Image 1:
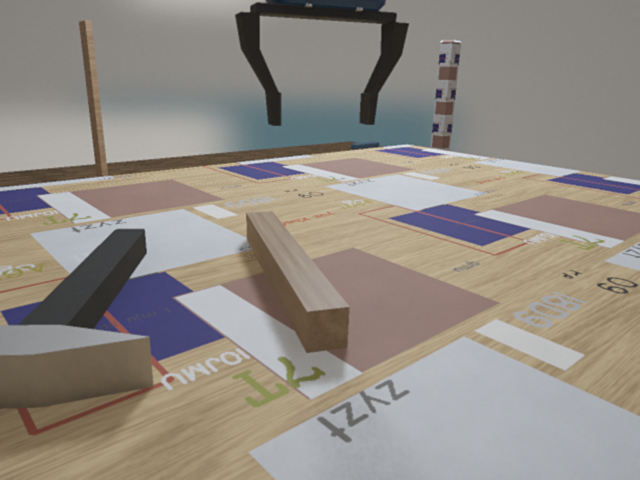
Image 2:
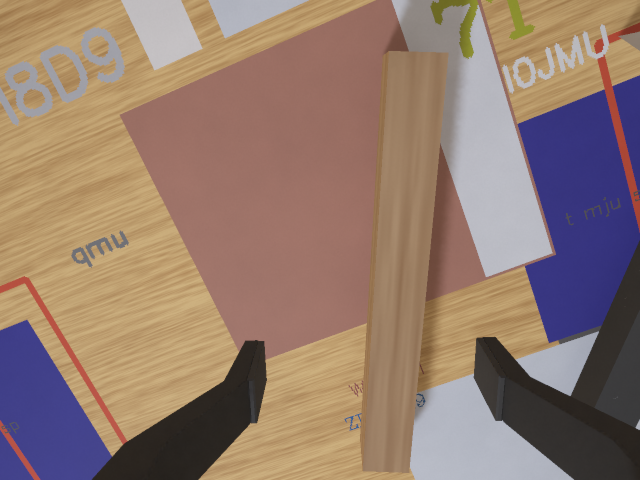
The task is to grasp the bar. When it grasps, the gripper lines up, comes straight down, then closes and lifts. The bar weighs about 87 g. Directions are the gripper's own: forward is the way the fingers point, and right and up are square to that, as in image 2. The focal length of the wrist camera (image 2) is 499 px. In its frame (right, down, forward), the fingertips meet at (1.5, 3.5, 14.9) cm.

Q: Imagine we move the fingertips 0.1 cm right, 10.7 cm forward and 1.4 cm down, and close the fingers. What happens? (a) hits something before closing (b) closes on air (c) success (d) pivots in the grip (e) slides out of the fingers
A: a

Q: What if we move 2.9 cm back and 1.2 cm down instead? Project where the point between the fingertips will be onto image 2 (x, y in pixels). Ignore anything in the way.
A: (378, 463)

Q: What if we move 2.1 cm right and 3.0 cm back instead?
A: (465, 422)
